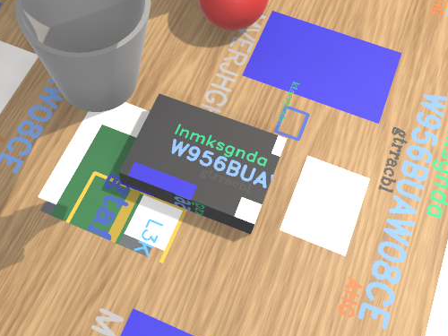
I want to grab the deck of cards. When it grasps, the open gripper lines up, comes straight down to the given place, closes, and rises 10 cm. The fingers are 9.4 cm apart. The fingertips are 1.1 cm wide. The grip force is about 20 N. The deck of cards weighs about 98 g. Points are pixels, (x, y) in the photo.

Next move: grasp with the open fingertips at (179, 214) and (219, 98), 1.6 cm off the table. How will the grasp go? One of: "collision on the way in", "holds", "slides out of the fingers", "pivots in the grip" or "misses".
holds
